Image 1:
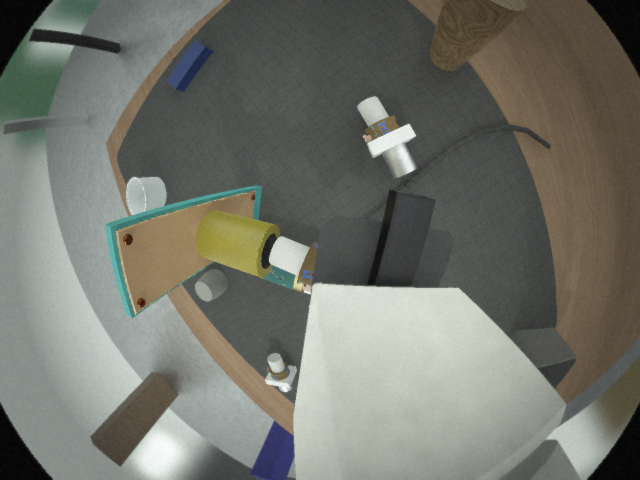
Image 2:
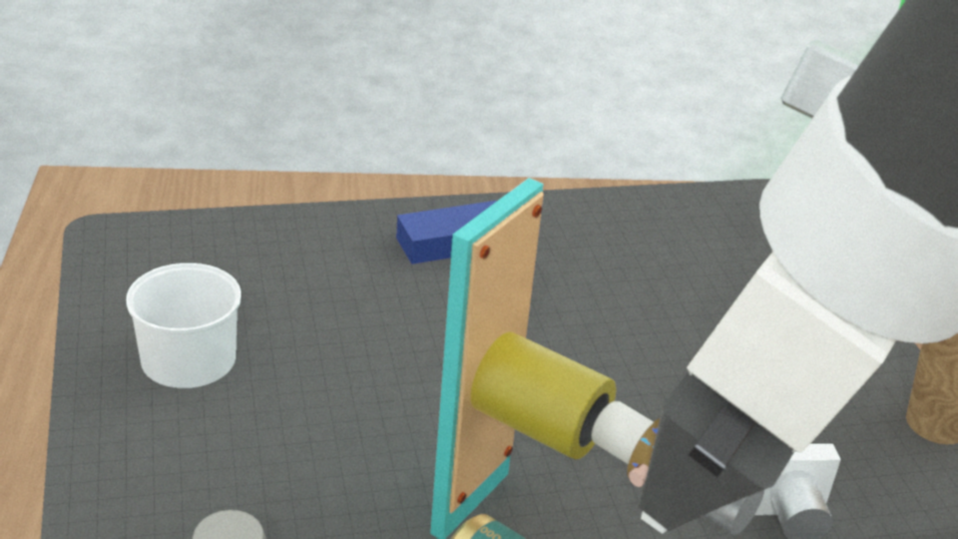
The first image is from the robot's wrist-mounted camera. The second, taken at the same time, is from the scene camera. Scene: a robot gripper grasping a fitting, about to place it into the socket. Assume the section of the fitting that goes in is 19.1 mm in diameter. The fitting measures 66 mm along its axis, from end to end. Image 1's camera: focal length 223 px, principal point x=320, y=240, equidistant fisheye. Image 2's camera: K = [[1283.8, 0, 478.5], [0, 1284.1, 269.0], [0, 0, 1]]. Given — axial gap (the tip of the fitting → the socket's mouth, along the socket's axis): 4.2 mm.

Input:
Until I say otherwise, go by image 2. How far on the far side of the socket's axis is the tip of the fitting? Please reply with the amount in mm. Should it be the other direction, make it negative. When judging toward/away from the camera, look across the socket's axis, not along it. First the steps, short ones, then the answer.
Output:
Image 2: tip at x=606, y=421, socket at x=594, y=419
Image 1: tip at x=275, y=249, socket at x=269, y=251
Let g be the gap along the axis, d the offset away from image 2's camera, and s the offset downward in image 2
s ≈ -1.4 mm
In image 2 it looks 4.5 mm out along the axis: 0.95 g + 0.3 d = 4.5
In image 1 it looks -1.9 mm across the axis (down is positive): -0.96 d + 0.29 s = -1.9
Solving: g = 4.2 mm, d = 1.6 mm
=> +1.6
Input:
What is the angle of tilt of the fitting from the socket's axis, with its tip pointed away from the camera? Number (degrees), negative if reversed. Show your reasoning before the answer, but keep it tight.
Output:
If it were straight, the fitting would be seen about 73° from end-on
It's seen about 67° from end-on
Its back end leans 73 - 67 = 6° toward the camera, so its tip points away from the camera
=> +6
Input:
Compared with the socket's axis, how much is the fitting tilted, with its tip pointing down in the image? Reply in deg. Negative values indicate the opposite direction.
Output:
-5
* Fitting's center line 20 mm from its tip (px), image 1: x=304, y=262
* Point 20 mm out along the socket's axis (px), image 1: x=298, y=259
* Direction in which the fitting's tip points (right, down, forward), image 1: [-0.92, -0.37, 0.10]
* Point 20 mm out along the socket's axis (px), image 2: x=638, y=441
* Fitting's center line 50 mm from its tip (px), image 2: x=711, y=486
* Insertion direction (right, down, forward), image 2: [-0.83, -0.37, 0.42]
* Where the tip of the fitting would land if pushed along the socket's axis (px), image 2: x=596, y=417
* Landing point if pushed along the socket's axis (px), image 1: x=269, y=248
